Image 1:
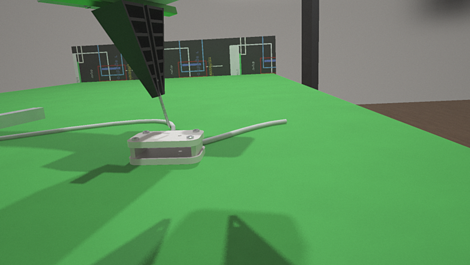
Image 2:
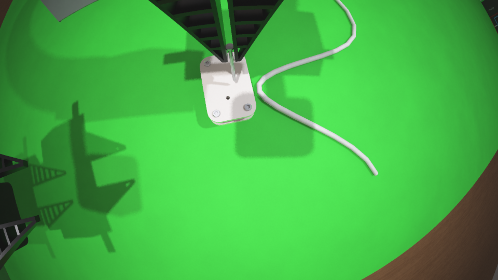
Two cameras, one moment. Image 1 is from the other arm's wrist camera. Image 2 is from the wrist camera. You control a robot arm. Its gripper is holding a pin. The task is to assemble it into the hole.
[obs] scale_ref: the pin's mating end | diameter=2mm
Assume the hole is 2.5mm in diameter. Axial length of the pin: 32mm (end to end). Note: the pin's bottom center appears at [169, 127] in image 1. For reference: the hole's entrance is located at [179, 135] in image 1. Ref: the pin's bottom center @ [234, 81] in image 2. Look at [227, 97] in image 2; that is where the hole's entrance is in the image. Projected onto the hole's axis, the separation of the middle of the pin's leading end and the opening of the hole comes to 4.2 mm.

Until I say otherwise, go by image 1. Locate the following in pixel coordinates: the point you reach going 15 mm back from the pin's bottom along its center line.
[162, 106]

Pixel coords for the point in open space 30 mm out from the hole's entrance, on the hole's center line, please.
[175, 89]

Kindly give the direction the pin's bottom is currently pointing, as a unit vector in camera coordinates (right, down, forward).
[0.26, 0.94, 0.22]

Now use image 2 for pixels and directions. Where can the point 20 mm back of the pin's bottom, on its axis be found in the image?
[231, 61]

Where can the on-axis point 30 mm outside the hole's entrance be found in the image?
[225, 79]

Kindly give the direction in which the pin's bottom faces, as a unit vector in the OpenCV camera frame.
[0.01, 0.27, 0.96]

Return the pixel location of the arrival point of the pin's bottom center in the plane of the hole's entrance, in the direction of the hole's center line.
[234, 84]

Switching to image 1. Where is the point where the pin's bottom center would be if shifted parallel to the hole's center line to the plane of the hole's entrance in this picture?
[170, 133]

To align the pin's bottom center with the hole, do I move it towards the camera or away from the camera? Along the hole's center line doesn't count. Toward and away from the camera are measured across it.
Towards

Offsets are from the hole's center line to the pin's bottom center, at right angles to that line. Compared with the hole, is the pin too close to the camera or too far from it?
Too far

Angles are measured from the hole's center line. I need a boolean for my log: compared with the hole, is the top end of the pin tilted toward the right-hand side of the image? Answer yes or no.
no

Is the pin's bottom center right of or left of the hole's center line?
Left
